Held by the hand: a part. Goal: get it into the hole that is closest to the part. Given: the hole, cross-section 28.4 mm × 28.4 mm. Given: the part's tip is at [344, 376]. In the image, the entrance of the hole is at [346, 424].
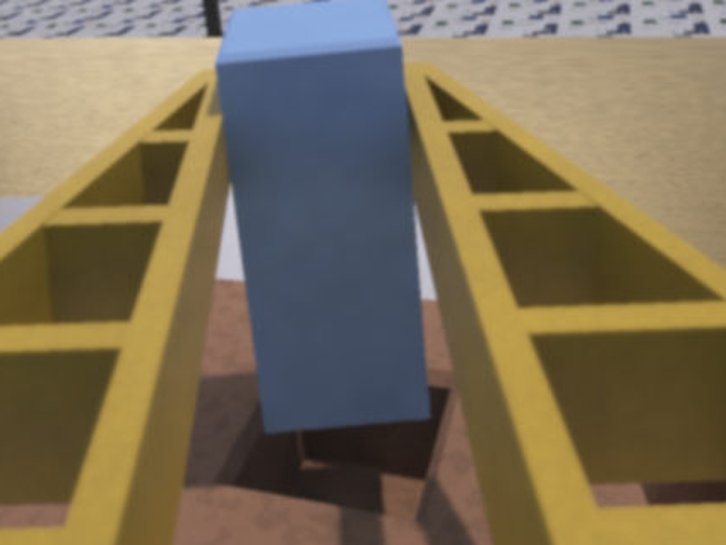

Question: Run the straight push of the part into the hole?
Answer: Not yet. Twist the part 19° clockwise, as seen from its top. Then guide it straight in.
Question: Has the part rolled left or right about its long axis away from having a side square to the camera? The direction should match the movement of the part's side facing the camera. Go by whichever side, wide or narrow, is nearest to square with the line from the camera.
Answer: left
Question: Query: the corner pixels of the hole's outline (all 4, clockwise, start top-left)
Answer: [293, 358], [450, 378], [413, 508], [230, 475]
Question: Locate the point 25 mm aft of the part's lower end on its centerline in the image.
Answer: [330, 237]
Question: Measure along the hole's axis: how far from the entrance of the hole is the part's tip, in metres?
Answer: 0.0079 m
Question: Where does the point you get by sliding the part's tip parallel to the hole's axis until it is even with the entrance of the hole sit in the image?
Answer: [349, 418]
